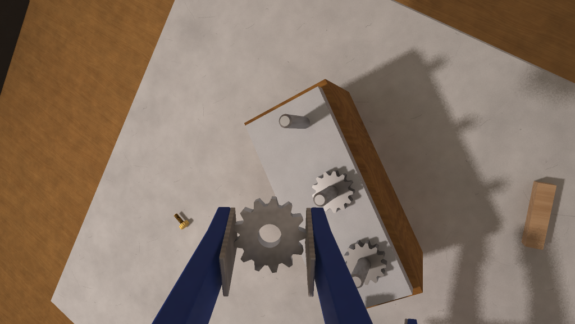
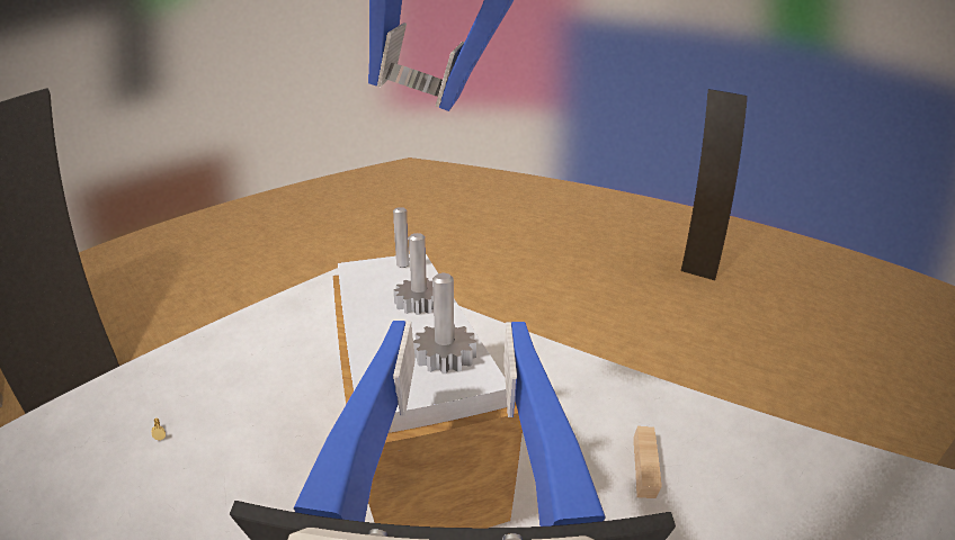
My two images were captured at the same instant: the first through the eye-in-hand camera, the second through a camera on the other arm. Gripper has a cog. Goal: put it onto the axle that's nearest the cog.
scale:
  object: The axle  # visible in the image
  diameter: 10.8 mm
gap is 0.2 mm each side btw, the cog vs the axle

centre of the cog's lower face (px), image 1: (270, 231)
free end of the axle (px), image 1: (319, 199)
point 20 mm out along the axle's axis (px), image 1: (311, 204)
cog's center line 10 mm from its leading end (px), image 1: (269, 235)
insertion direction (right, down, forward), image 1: [0.35, -0.07, 0.93]
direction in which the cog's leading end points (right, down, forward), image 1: [0.00, -0.02, 1.00]
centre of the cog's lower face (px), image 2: (413, 87)
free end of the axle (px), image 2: (416, 235)
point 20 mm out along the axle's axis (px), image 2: (415, 205)
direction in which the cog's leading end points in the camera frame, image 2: [-0.37, 0.86, 0.37]
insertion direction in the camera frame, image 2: [-0.01, 0.91, 0.42]
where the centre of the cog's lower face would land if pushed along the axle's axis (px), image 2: (416, 235)
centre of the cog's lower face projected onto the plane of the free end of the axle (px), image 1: (319, 199)
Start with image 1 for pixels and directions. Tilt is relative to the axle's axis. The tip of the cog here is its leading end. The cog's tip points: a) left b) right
a
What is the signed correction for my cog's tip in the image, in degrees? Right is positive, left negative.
20°
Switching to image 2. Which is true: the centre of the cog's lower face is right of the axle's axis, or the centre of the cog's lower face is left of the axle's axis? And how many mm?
right, 0.1 mm
